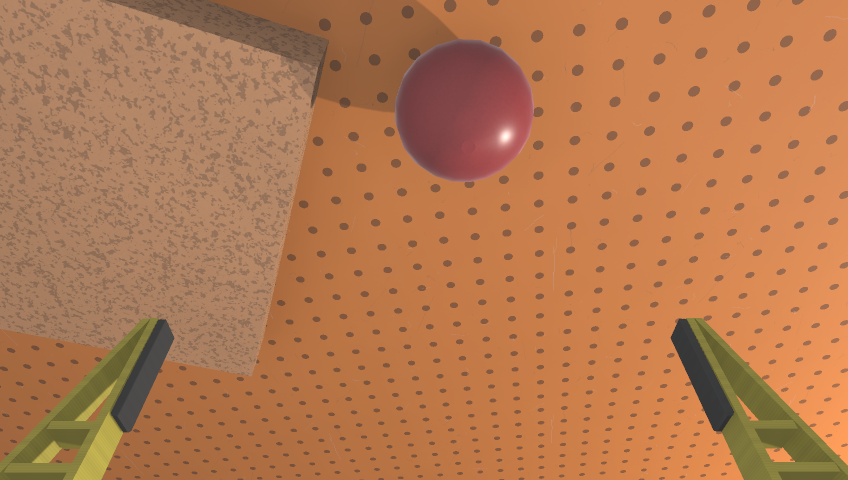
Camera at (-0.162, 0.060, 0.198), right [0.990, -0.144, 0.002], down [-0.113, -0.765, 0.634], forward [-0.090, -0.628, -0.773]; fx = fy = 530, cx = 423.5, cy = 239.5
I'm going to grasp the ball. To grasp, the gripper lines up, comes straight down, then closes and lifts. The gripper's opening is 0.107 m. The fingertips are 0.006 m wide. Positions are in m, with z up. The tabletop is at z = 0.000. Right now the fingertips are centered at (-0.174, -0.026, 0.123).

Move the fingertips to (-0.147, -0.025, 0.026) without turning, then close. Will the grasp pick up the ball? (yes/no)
yes

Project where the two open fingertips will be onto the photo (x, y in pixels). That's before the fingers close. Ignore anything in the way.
(346, 108) and (654, 108)

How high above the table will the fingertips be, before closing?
0.026 m
